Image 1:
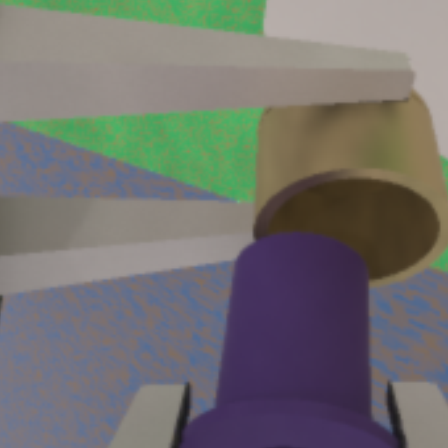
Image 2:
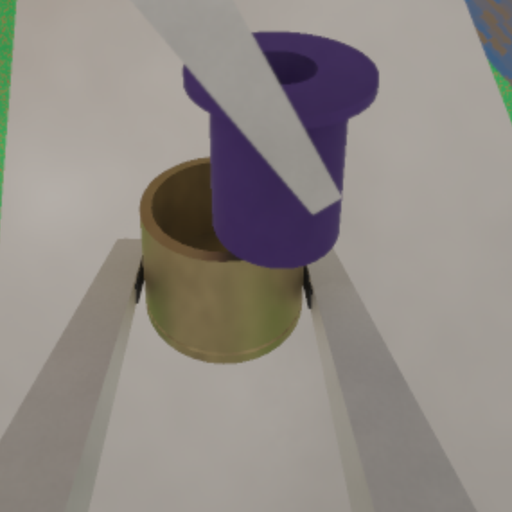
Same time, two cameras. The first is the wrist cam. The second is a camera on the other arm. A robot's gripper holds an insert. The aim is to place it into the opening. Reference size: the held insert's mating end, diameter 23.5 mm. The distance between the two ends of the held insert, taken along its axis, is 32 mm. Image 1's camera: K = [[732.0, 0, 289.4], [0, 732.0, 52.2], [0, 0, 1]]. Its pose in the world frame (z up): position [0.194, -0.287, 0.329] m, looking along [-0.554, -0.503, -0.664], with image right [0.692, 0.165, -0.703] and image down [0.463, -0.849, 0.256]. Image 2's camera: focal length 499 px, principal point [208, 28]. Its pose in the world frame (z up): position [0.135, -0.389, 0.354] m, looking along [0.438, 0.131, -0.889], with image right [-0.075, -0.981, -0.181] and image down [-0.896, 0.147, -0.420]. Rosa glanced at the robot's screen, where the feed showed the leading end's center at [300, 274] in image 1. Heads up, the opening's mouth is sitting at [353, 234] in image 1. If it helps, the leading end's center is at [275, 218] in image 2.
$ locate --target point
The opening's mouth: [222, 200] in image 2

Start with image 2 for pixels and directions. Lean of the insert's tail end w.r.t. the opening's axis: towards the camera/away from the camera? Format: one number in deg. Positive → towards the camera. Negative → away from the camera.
4
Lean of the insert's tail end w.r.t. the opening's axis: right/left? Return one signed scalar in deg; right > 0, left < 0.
0
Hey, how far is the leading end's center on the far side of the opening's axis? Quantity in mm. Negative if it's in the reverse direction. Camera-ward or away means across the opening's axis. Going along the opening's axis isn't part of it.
-7.2
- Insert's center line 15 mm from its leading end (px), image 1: [296, 355]
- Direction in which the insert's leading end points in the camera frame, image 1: [0.06, -0.63, 0.78]
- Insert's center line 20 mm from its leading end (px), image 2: [277, 126]
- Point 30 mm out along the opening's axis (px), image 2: [220, 63]
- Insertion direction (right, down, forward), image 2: [0.02, 0.96, 0.30]
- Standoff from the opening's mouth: 1.8 mm
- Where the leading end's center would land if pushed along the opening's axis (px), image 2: [274, 226]
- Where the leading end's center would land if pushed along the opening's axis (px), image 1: [300, 265]
